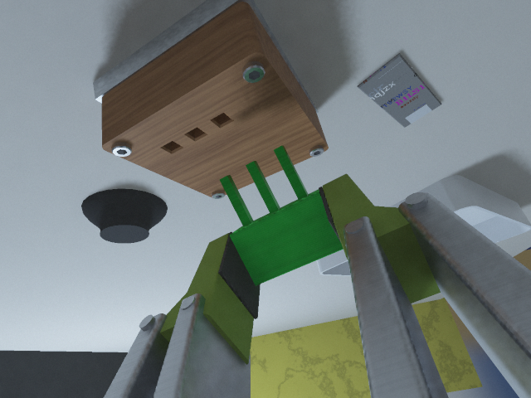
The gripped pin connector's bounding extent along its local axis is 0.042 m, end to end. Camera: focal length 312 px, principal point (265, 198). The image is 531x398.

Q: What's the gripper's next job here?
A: Swing the gripped pin connector's back end 16 degrees to the left and 22 degrees toward the viewer, pivoting on its tip. Turn it 4 degrees anticlockwise, as seen from its back end. Shift the gripped pin connector 18.2 mm to the left and 3.8 mm toward the viewer. Then guide it straight in.
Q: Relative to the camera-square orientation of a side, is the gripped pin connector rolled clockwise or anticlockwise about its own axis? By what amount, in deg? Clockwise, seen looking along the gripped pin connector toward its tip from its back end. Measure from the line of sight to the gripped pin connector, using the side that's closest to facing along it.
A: 15 degrees anticlockwise
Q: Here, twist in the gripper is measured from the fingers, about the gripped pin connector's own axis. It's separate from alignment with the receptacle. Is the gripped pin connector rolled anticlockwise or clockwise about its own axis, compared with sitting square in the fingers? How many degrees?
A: 2 degrees anticlockwise
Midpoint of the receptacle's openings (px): (196, 134)
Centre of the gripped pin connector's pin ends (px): (250, 162)
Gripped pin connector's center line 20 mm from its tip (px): (274, 209)
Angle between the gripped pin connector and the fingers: 70 degrees
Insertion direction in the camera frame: [-0.21, -0.90, 0.39]
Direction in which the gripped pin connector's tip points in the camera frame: [-0.45, -0.89, -0.01]
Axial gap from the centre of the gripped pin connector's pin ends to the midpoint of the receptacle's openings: 14.2 mm
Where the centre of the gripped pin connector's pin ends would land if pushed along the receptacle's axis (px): (244, 132)
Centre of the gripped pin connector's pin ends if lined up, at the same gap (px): (201, 166)
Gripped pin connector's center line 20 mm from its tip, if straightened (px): (261, 211)
